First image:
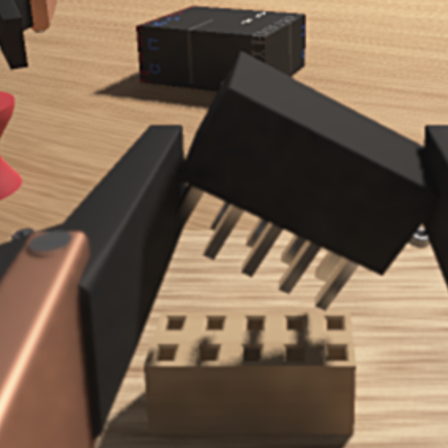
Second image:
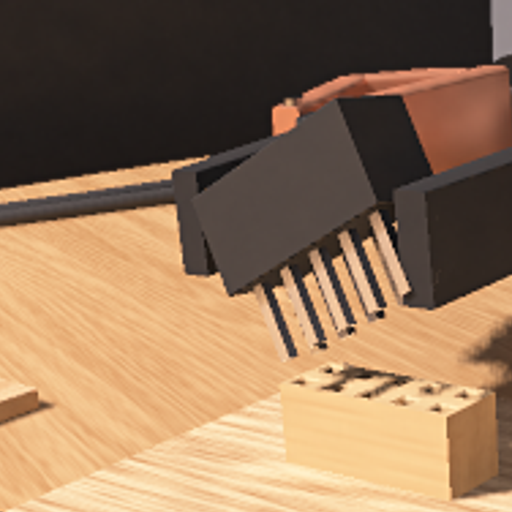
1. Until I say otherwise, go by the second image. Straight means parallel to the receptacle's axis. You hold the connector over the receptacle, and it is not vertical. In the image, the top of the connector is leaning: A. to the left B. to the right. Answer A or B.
A
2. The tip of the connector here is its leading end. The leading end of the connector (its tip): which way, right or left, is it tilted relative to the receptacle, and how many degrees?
Right, 17.9°
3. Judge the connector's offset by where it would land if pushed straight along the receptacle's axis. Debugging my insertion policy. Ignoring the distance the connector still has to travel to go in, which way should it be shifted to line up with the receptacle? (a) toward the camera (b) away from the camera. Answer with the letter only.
b
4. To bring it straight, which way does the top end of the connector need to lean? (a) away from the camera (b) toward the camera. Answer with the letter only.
b
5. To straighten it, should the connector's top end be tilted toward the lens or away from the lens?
Toward the lens, 24.0 degrees.
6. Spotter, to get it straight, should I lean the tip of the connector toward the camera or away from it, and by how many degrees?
Away from the camera, 24.0°
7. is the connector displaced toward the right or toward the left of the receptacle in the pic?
toward the left
